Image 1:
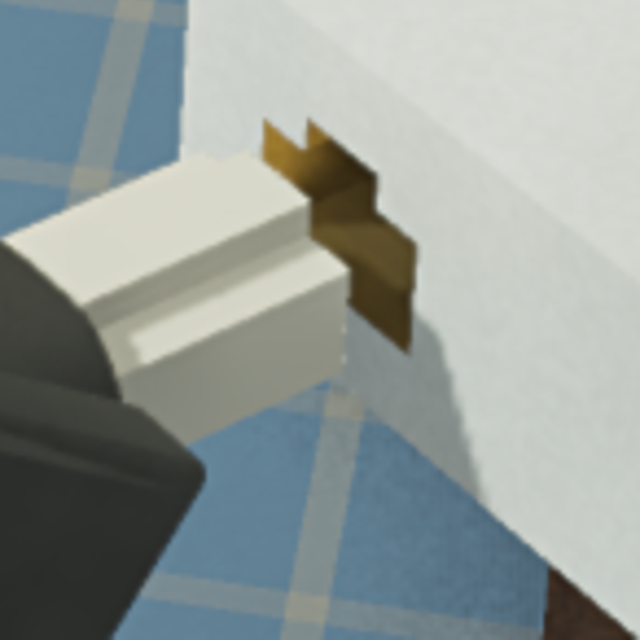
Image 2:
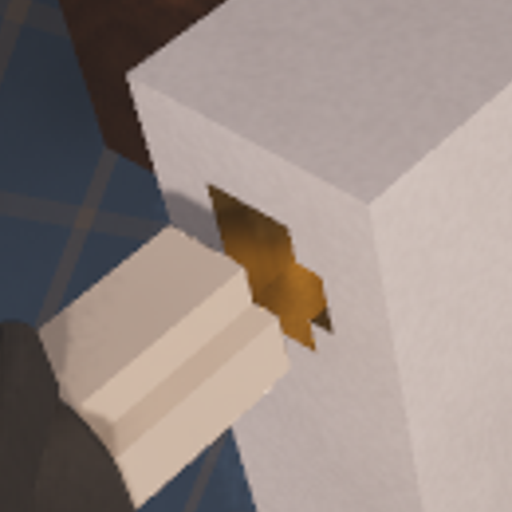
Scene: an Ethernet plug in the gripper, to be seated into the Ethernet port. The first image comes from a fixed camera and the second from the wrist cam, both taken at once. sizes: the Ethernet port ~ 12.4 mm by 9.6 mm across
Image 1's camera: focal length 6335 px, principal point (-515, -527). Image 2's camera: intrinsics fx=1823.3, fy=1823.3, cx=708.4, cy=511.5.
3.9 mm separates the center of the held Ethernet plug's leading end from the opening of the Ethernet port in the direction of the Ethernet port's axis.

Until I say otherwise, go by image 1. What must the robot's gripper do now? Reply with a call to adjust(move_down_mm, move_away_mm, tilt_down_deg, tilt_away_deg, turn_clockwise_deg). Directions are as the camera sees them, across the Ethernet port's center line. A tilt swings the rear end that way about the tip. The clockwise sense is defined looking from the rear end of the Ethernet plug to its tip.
adjust(0.2, 0.2, 0, 0, 0)
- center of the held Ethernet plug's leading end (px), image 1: (276, 259)
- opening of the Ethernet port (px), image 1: (336, 236)
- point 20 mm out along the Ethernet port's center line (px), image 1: (21, 377)
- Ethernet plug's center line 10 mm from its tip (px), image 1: (119, 330)
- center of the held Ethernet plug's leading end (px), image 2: (226, 305)
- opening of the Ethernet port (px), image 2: (263, 269)
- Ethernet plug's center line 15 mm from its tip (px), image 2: (59, 446)
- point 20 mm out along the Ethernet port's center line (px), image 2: (44, 455)
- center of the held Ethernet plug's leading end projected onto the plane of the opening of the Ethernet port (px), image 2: (266, 271)
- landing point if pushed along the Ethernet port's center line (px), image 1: (336, 232)
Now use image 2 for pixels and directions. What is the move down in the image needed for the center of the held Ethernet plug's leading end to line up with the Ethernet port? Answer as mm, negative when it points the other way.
-0.2
